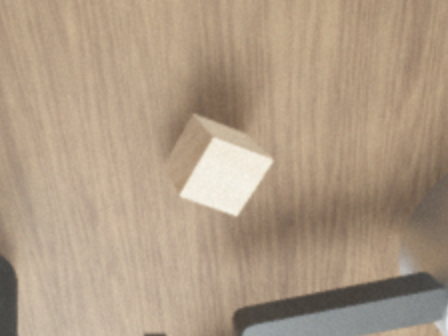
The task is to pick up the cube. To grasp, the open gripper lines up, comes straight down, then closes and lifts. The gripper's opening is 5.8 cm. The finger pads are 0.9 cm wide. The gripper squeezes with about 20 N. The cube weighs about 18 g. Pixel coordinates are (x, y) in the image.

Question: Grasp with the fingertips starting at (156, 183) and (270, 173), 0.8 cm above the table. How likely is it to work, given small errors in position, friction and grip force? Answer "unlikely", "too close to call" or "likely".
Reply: likely
